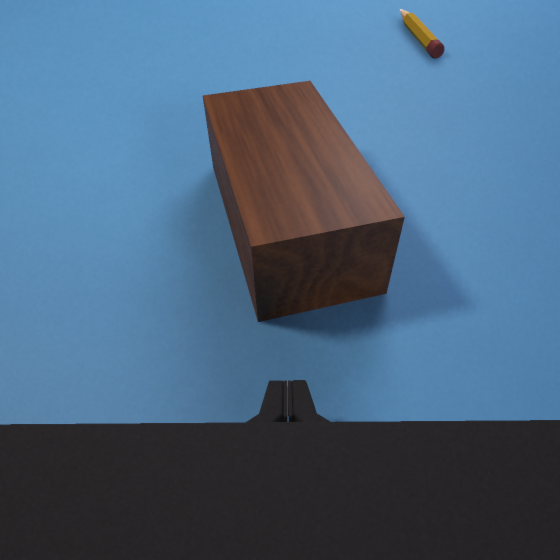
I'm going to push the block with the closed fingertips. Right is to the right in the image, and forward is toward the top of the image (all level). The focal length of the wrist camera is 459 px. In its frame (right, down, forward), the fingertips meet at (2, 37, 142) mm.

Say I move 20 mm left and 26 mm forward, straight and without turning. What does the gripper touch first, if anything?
Nothing

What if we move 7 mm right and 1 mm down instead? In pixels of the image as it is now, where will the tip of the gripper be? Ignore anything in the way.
(309, 400)

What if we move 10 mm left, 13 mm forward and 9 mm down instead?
(259, 378)

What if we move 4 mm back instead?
(287, 411)

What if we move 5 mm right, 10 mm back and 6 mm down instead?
(305, 439)
